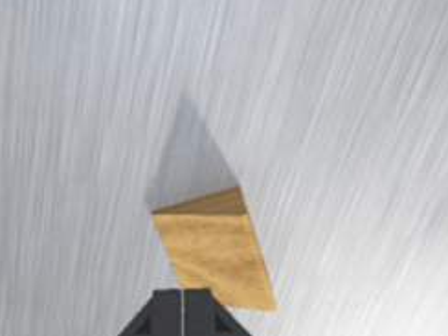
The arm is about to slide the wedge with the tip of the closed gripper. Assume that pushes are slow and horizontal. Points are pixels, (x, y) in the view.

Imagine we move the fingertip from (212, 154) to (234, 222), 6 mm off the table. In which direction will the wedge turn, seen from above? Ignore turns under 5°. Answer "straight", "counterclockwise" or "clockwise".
clockwise

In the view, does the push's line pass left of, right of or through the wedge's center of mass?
Right of it

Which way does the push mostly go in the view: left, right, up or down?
down
